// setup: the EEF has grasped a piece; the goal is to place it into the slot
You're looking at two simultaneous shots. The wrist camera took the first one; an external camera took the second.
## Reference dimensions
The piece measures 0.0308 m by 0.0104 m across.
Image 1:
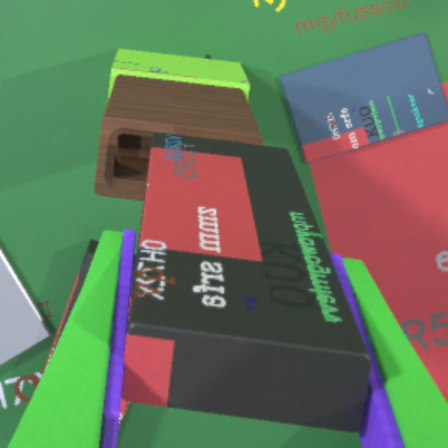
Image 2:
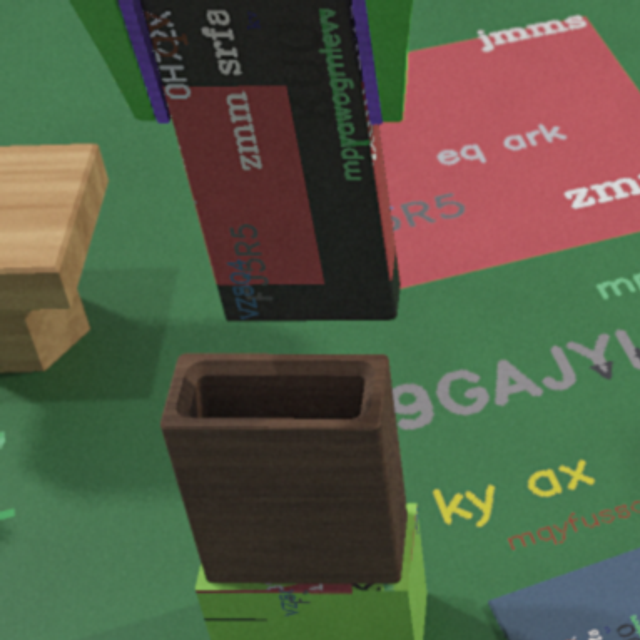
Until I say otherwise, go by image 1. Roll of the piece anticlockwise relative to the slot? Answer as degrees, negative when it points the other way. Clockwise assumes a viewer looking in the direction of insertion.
0

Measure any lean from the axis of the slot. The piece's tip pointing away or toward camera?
toward

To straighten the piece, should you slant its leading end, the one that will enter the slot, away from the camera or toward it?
away

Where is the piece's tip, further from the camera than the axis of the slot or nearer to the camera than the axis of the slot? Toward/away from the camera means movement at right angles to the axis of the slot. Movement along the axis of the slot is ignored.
nearer

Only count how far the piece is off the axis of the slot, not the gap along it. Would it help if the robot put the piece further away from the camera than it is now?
Yes

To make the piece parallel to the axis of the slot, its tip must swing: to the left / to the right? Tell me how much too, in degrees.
1° left
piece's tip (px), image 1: (218, 162)
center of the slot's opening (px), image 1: (178, 165)
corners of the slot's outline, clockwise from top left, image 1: (116, 135), (244, 150), (239, 196), (111, 180)
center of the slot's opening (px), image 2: (276, 389)
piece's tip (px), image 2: (314, 301)
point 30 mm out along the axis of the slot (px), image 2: (250, 264)
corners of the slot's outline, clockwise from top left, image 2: (196, 367), (365, 368), (358, 411), (185, 411)
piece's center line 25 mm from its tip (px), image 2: (292, 194)
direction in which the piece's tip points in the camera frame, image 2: [0.03, 0.67, 0.75]
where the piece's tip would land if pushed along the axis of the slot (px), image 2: (324, 362)
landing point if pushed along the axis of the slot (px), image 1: (213, 140)

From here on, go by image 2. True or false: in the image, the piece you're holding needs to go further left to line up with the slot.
True

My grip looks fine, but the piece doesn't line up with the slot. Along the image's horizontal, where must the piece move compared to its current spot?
To the left of it.
